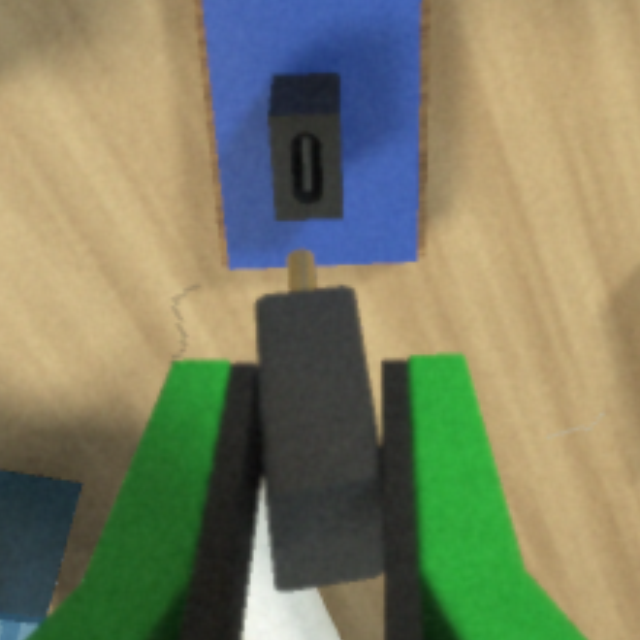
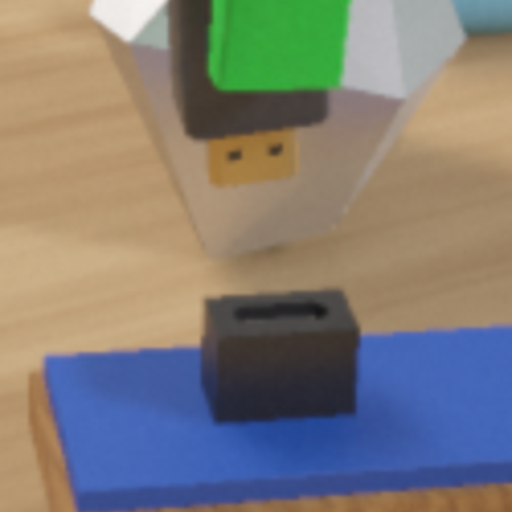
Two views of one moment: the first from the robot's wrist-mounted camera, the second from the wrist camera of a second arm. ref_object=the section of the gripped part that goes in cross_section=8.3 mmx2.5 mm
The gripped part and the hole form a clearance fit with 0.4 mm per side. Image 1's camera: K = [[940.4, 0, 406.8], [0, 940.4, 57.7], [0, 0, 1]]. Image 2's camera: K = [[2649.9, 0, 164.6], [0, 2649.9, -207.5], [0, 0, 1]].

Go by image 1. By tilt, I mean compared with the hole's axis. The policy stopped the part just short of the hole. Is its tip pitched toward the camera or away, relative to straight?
Its tip is pitched toward the camera.
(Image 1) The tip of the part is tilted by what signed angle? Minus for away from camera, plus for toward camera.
+5.4°
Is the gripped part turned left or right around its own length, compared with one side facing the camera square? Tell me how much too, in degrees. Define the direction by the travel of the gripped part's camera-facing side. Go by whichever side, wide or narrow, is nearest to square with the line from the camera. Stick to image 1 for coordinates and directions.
Right, 1.7°
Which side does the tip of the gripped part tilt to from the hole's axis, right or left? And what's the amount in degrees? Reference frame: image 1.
Left, 6.0°
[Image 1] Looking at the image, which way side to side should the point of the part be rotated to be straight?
Right
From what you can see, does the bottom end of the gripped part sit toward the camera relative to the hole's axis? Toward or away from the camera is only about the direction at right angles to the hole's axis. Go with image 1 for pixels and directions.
No
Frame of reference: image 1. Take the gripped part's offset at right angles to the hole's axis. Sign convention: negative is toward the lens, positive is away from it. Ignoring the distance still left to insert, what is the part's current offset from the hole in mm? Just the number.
3.1
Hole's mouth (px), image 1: [306, 169]
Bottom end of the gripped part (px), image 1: [301, 279]
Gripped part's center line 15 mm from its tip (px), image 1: [315, 416]
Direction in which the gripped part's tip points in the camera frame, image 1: [-0.17, -0.54, 0.83]
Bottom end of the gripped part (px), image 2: [253, 176]
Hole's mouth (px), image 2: [281, 312]
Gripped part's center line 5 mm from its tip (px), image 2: [251, 129]
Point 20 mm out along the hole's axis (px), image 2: [290, 113]
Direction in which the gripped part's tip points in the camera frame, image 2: [0.06, 0.91, 0.42]
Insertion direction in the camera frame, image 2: [-0.03, 0.95, 0.32]
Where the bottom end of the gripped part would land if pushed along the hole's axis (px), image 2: [247, 312]
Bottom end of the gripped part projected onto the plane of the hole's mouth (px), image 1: [305, 193]
